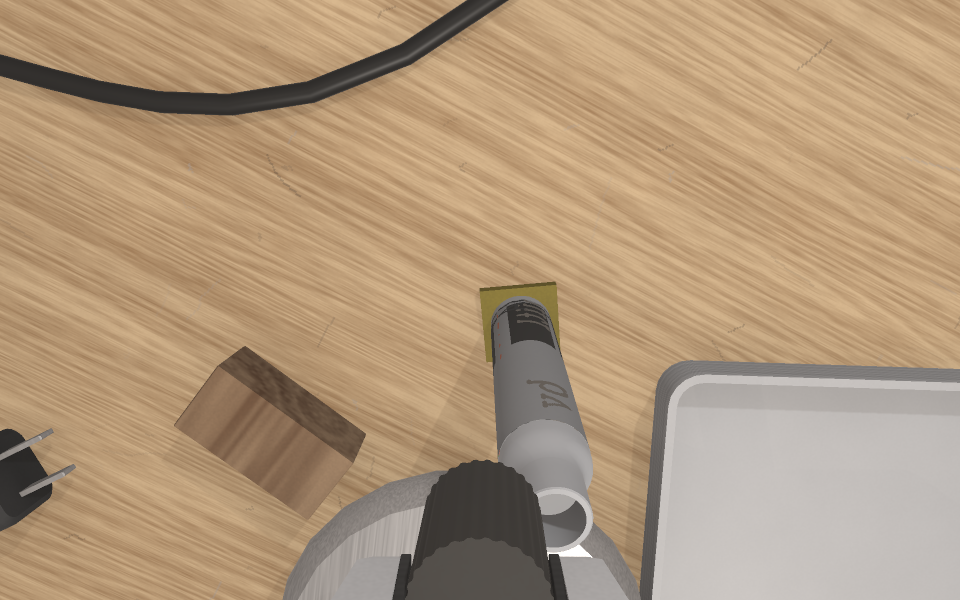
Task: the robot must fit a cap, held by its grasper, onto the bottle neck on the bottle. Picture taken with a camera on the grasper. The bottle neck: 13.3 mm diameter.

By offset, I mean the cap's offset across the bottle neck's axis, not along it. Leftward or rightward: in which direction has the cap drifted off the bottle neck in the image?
Leftward
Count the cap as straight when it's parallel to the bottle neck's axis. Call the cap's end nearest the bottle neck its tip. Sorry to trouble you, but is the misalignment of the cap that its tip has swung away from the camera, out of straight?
Yes
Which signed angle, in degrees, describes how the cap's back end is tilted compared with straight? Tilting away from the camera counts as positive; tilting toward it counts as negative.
-10°
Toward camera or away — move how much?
3.8 mm away from the camera.
